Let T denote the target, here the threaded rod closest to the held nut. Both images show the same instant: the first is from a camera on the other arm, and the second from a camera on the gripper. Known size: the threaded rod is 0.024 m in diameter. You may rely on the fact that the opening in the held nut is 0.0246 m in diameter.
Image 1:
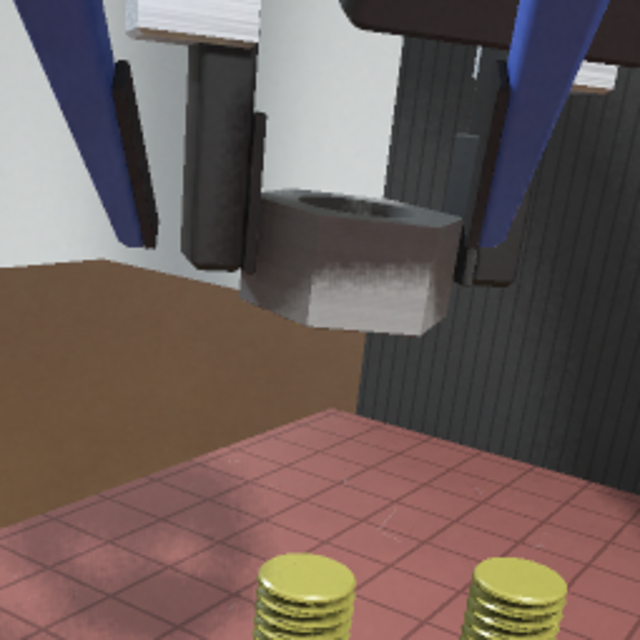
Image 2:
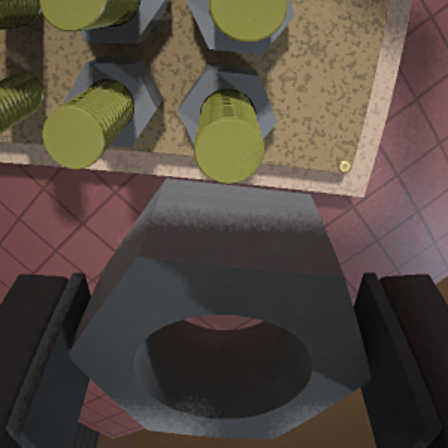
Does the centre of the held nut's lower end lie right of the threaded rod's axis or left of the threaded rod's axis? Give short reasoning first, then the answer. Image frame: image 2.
Leading end at (224, 283), threaded rod at (229, 152)
Gap along the axis ≈ 62.6 mm
Pushed straight on, it lands at (224, 152)
Its miss has a component of 4.7 px left
Scale that way ≈ 3.08 px/mm
Offset = 4.7 / 3.08 = 1.5 mm
So: Left
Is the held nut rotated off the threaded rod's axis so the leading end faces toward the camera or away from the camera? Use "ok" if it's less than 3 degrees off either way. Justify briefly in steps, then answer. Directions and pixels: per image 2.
Leading end at (224, 283)
20 mm back along its center line: (223, 374)
If it were straight, that would be at (225, 377)
The difference has a component of 2.6 px toward the camera
At about 3.91 px/mm, that's 2.6 / 3.91 = 0.7 mm
Its tail end leans asin(0.7 / 20) = 2° that way, so its leading end points away from the camera
So: ok
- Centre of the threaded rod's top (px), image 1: (307, 573)
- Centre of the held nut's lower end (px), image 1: (344, 308)
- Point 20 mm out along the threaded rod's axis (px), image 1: (316, 496)
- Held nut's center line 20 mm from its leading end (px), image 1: (358, 208)
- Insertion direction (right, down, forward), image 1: [-0.10, 0.91, 0.41]
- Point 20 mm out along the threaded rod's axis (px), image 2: (230, 179)
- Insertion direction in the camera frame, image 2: [0.00, -0.50, 0.86]
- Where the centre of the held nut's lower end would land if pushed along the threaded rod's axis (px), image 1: (313, 573)
